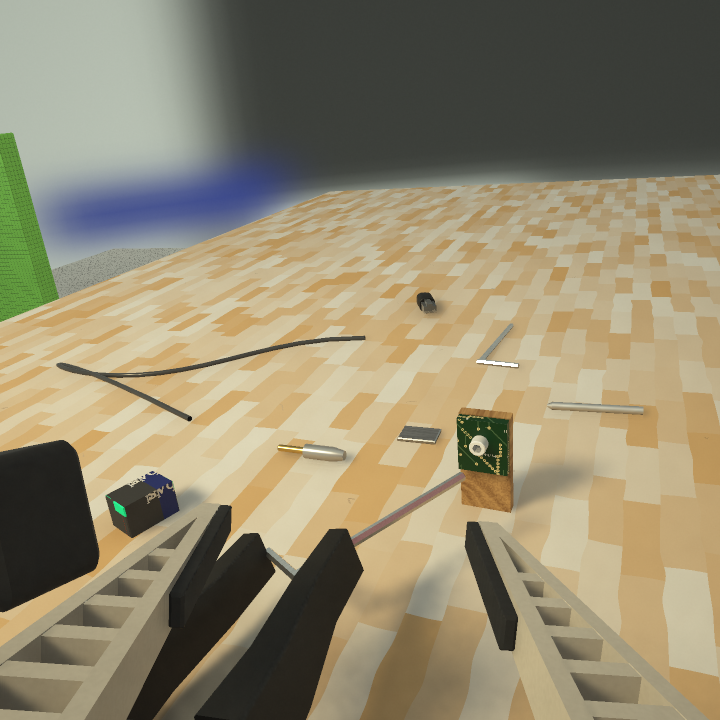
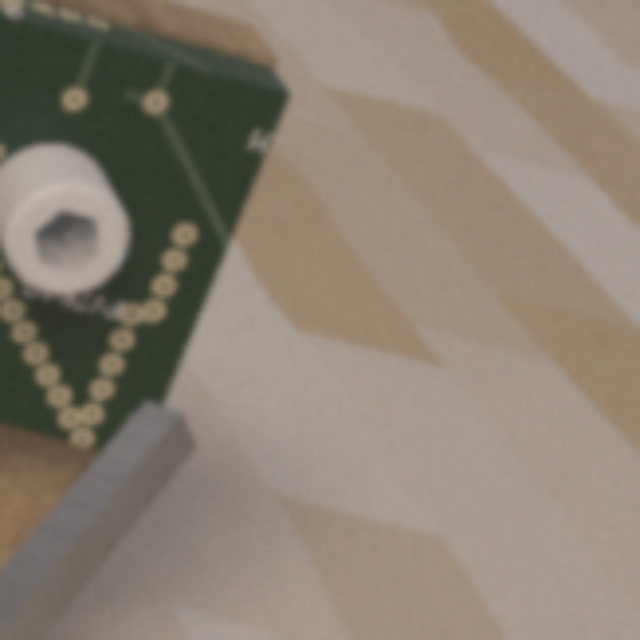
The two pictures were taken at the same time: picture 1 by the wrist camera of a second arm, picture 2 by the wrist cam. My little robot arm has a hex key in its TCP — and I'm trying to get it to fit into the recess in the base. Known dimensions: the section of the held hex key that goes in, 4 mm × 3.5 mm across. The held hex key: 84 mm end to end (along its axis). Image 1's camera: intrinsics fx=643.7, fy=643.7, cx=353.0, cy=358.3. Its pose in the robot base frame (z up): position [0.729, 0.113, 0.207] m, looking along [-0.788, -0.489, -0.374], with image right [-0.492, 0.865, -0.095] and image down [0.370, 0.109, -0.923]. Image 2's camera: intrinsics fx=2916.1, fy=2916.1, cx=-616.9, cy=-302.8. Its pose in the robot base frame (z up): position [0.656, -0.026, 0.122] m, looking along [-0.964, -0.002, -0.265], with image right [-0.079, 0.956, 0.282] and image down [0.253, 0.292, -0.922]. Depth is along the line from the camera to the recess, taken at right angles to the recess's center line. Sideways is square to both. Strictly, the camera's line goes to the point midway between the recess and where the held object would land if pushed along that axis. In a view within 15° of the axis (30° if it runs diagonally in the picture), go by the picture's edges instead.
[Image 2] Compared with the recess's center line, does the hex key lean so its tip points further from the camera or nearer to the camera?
Further
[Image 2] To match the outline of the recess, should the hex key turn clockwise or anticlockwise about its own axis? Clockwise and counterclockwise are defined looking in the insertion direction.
Clockwise
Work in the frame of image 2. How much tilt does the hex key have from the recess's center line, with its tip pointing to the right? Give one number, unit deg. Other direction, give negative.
28
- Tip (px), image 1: [463, 475]
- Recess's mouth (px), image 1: [476, 448]
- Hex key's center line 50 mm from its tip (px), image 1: [366, 533]
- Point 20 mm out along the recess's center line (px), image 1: [464, 472]
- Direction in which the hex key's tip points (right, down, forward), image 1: [0.82, -0.38, 0.42]
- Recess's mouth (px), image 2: [68, 241]
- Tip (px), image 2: [162, 434]
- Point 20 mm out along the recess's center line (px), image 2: [151, 407]
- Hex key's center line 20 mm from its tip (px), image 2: [26, 596]
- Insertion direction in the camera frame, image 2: [0.00, -0.28, 0.96]
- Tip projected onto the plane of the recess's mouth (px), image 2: [66, 242]
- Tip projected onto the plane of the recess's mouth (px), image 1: [476, 449]
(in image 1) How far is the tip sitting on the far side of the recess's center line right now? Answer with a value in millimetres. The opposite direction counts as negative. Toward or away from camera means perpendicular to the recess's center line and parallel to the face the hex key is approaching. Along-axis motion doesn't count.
0.1
